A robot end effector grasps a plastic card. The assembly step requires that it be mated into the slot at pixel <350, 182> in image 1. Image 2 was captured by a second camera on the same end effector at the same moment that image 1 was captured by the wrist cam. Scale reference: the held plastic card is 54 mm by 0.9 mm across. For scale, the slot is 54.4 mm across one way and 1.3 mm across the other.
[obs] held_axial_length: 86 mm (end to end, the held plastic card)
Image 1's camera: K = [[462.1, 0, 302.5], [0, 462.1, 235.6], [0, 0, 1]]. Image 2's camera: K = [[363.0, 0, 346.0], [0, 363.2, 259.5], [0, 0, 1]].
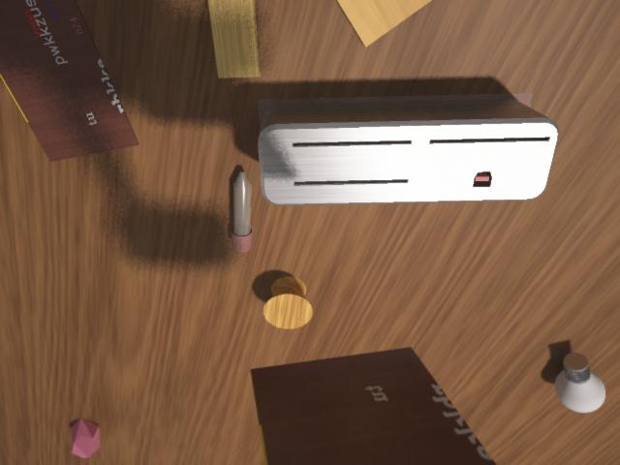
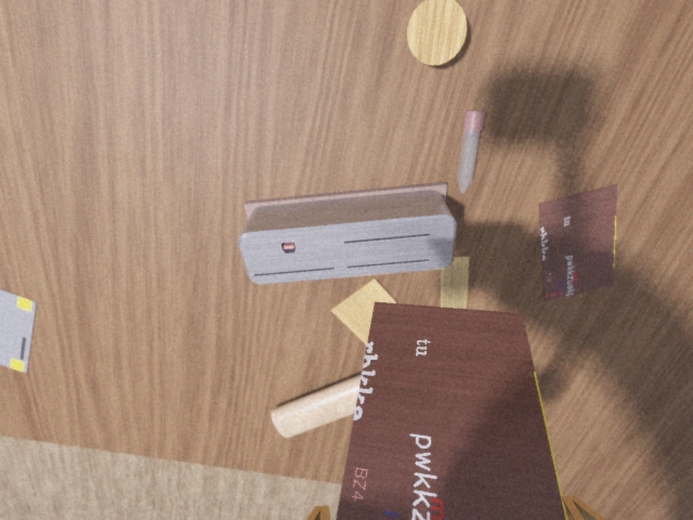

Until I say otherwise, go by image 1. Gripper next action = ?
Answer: Swing the plastic card's tail end 13 degrees to the left and 6 degrees further from the camera, pivoting on its tip. Shift the plastic card 16.9 mm to the right and 20.6 mm nearer to the camera. Then push it straight in.
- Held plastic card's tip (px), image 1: [333, 358]
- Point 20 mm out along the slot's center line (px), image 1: [355, 199]
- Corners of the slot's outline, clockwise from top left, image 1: [296, 182], [405, 179], [405, 182], [296, 184]
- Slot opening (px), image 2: [387, 238]
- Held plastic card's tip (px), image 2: [445, 307]
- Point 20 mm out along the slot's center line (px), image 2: [390, 255]
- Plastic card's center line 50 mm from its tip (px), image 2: [447, 442]
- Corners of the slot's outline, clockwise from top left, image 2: [345, 241], [428, 234], [428, 236], [346, 243]
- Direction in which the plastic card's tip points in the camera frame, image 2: [0.19, -0.65, 0.74]
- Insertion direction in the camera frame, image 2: [0.00, -0.55, 0.84]
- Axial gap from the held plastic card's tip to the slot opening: 94.6 mm
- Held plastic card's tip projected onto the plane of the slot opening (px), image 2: [408, 203]
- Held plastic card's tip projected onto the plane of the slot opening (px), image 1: [322, 225]
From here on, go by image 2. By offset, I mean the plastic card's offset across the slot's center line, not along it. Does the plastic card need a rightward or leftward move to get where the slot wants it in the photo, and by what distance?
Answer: Leftward, 18.1 mm
